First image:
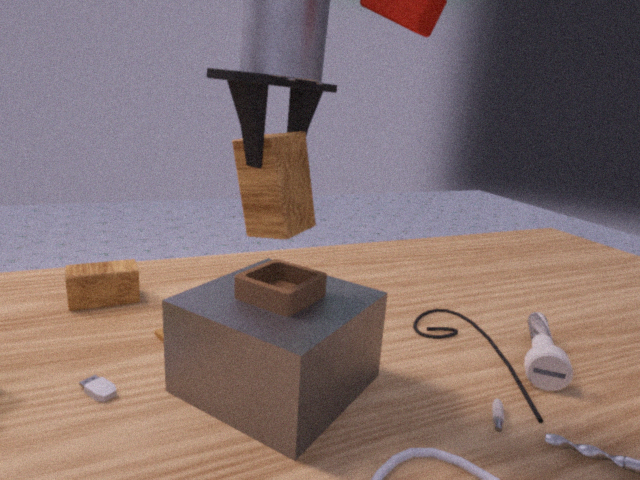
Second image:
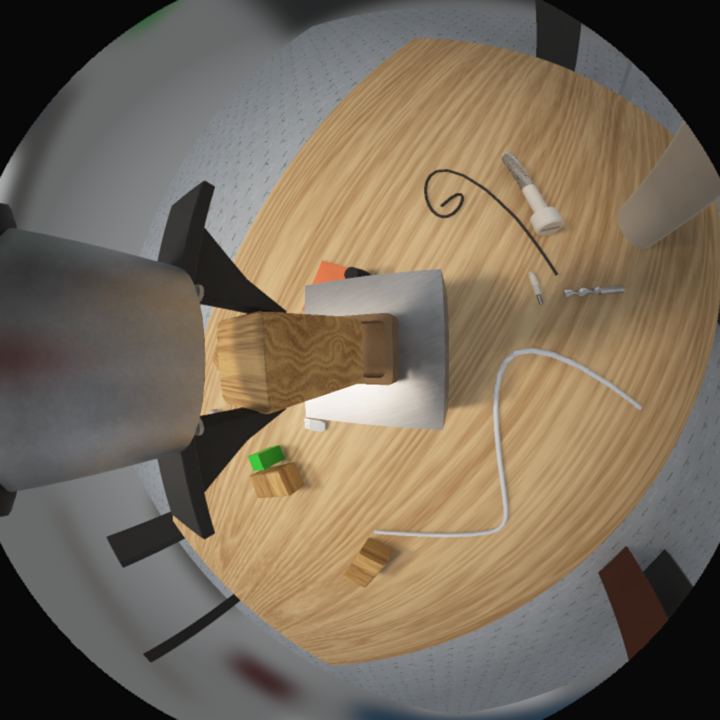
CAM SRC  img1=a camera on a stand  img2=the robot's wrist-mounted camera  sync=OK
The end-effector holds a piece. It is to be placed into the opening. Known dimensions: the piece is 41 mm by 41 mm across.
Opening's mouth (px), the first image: (281, 274)
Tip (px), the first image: (281, 230)
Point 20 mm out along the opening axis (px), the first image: (282, 250)
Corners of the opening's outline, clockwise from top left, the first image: (242, 275), (276, 261), (319, 273), (287, 290)
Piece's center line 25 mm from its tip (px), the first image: (277, 199)
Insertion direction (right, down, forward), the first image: [-0.06, 0.95, 0.29]
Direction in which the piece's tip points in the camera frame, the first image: [0.11, 0.95, 0.28]
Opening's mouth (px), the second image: (358, 349)
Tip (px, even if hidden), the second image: (335, 351)
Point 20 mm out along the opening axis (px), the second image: (347, 349)
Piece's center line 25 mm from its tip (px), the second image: (309, 354)
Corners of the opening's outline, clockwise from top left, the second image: (333, 323), (385, 319), (385, 378), (334, 376)
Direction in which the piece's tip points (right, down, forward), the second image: [0.52, -0.10, 0.85]
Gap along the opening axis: 36.8 mm
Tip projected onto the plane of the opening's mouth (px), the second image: (358, 351)
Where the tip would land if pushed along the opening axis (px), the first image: (280, 275)
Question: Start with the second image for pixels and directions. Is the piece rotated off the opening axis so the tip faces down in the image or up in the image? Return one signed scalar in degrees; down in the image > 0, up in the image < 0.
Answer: -5
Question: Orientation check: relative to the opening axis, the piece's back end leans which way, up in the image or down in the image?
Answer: Down
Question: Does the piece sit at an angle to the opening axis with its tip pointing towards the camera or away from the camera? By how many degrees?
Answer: 8° towards
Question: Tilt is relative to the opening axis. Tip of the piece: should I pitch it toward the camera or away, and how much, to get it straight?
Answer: Away, 8°
